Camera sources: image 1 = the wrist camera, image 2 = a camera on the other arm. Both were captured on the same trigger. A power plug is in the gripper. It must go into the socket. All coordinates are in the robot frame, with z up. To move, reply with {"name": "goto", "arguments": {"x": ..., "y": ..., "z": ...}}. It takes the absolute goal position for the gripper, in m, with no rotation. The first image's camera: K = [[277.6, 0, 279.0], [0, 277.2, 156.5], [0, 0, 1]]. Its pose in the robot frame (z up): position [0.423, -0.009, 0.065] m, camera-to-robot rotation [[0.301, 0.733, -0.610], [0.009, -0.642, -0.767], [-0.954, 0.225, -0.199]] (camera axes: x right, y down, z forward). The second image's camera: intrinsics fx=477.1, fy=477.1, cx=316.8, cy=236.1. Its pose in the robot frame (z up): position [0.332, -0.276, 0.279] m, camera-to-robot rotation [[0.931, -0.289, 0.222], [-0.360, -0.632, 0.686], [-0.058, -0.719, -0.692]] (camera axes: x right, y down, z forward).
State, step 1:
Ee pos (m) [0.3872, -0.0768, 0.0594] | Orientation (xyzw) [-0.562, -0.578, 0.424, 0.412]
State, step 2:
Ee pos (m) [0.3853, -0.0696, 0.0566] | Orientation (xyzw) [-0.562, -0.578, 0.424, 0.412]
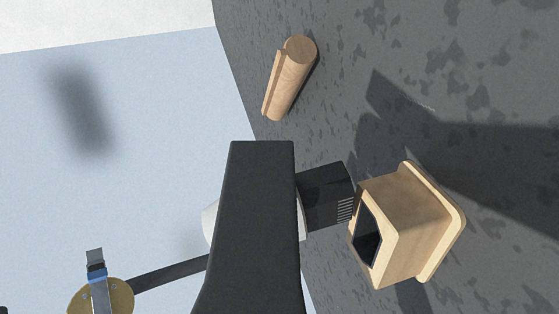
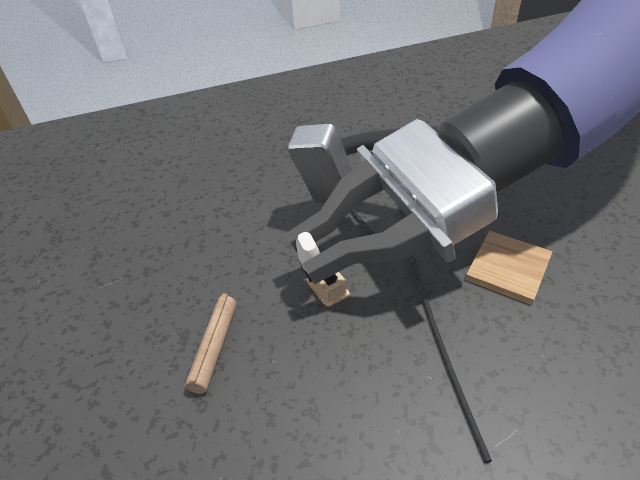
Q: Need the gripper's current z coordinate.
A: 0.0566

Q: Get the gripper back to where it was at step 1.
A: {"name": "goto", "arguments": {"x": 0.3872, "y": -0.0768, "z": 0.0594}}

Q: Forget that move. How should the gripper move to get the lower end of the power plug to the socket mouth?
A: {"name": "goto", "arguments": {"x": 0.3949, "y": -0.0758, "z": 0.0550}}

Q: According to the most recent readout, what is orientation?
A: [-0.562, -0.578, 0.424, 0.412]
